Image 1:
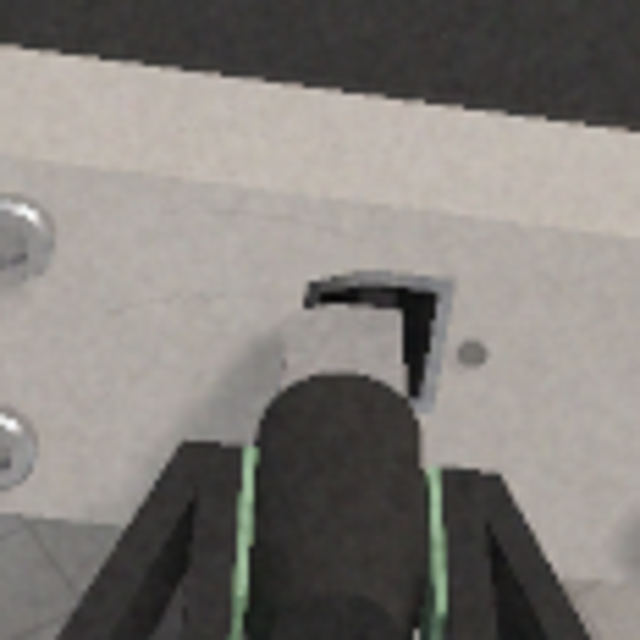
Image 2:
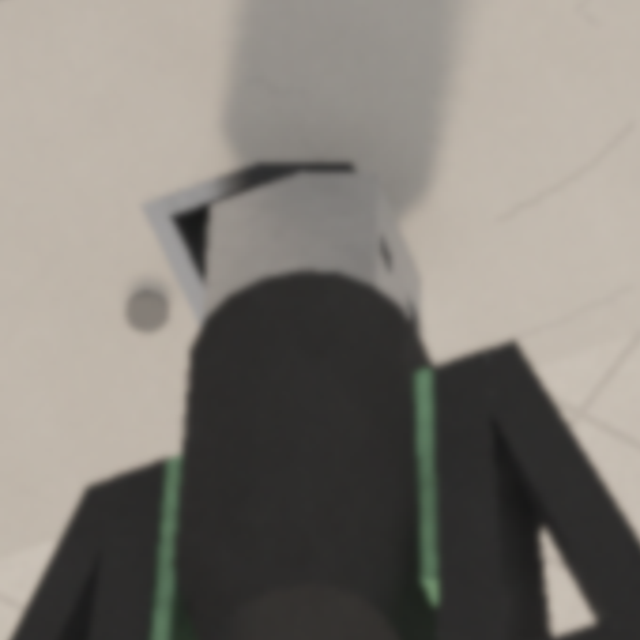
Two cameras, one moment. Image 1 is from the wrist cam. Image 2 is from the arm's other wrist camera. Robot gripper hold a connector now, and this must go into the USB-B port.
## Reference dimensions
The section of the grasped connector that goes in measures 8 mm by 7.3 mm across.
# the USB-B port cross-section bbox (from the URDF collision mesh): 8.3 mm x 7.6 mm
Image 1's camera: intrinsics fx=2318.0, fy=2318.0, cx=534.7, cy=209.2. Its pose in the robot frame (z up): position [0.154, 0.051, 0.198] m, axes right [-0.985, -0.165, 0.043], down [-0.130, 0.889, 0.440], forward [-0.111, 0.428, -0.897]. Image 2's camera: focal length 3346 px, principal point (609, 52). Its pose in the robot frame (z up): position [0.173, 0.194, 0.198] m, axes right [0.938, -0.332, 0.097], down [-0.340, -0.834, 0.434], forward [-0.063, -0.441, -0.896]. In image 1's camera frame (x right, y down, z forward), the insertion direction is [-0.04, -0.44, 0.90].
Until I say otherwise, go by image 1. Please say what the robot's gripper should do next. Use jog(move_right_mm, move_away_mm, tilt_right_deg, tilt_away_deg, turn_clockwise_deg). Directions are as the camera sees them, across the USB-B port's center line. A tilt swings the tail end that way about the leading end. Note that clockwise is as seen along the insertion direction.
jog(2.2, -0.5, -2, 0, 0)
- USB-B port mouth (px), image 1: (372, 339)
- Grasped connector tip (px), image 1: (337, 356)
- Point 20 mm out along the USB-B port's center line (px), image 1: (365, 509)
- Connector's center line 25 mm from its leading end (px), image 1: (334, 583)
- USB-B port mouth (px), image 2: (282, 260)
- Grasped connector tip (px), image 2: (321, 248)
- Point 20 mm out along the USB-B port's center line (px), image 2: (287, 506)
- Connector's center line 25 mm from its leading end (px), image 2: (317, 573)
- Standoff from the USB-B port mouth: 2 mm
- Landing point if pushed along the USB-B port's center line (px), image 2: (321, 231)
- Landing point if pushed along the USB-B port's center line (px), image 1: (338, 345)

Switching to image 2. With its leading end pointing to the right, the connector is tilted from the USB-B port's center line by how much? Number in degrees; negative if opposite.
2

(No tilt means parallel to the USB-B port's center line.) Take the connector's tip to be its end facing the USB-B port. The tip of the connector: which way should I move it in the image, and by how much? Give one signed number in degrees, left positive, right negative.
2°
